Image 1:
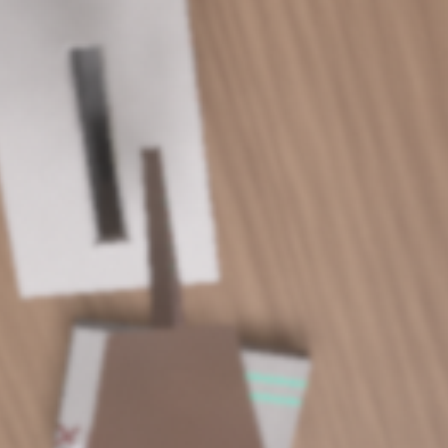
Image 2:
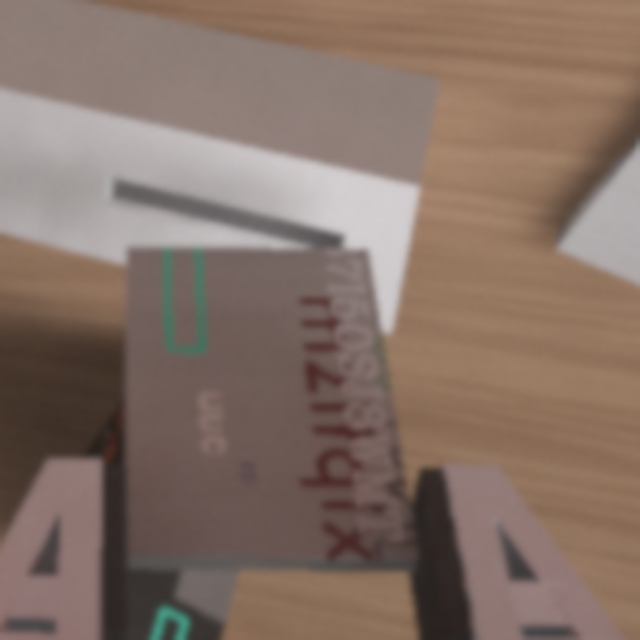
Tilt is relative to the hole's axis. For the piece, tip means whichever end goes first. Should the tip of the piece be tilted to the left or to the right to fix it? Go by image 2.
The tip should be tilted to the right.
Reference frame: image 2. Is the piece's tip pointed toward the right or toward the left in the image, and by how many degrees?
Toward the left, 17°
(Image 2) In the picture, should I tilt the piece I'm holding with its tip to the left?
No
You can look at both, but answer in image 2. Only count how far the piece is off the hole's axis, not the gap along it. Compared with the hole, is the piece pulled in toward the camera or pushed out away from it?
Pulled in
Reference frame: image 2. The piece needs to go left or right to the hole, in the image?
Left
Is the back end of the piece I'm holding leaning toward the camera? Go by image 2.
Yes.
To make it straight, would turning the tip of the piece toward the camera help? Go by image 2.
Yes
